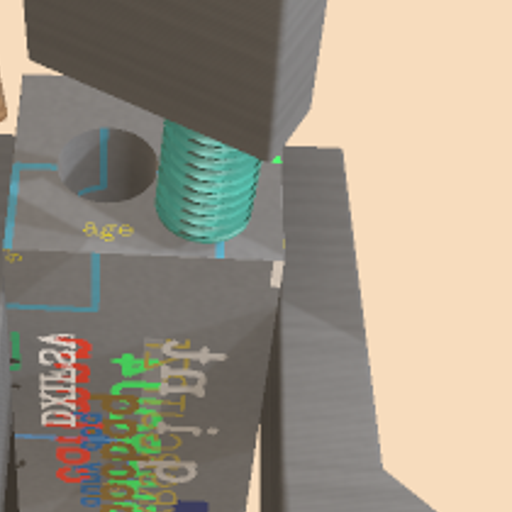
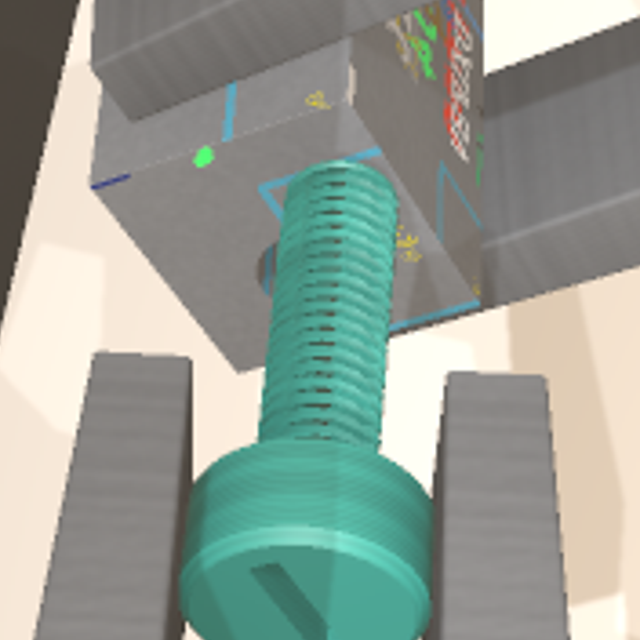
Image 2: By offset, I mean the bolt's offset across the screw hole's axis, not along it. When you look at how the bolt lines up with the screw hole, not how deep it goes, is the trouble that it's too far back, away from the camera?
No
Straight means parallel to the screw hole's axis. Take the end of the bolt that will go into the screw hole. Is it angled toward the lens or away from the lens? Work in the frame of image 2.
Away from the lens
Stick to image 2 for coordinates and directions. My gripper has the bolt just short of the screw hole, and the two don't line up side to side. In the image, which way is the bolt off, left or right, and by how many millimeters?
Right, 2 mm
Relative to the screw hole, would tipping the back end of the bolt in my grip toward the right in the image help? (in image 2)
Yes
